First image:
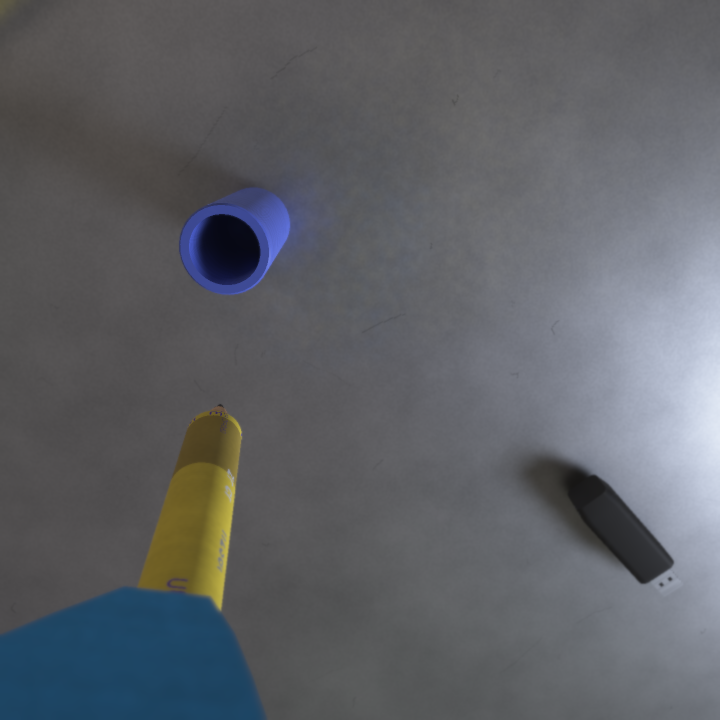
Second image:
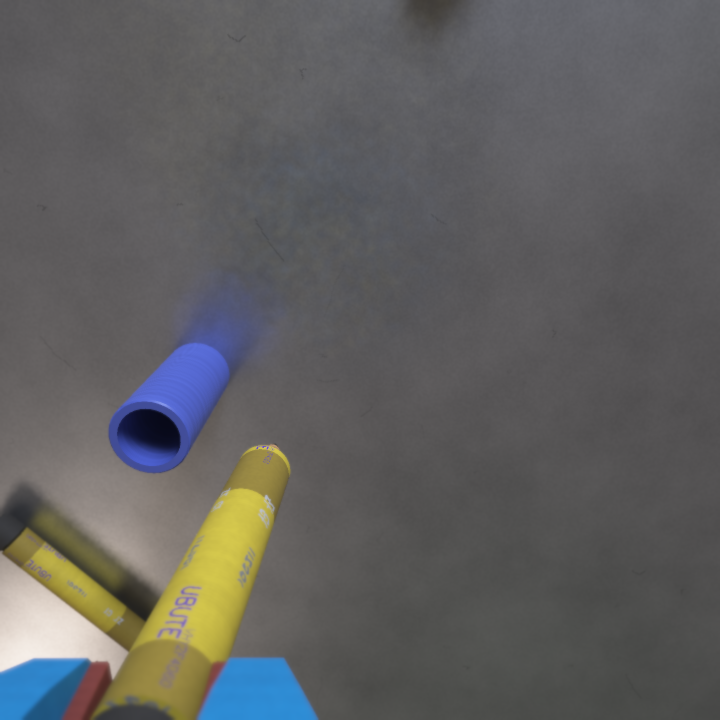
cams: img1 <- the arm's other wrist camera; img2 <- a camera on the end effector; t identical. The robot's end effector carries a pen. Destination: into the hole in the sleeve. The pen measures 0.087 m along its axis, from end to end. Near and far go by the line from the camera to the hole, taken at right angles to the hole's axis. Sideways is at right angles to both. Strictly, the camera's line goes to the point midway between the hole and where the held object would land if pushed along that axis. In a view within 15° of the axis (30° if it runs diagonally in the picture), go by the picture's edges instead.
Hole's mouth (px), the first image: x=224, y=250
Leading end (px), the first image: x=220, y=406
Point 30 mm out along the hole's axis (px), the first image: x=190, y=280
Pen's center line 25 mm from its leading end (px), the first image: x=208, y=463
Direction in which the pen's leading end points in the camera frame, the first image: [-0.13, -0.34, 0.93]
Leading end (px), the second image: x=275, y=445
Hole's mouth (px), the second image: x=149, y=437
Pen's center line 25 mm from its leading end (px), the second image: x=253, y=494
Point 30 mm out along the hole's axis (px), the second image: x=97, y=506
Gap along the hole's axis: 10 mm
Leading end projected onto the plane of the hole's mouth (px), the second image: x=280, y=425
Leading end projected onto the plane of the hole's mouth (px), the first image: x=229, y=387
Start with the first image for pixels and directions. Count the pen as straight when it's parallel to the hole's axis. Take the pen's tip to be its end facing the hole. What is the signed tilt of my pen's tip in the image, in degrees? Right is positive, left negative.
-6°
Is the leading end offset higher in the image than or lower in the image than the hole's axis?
Lower
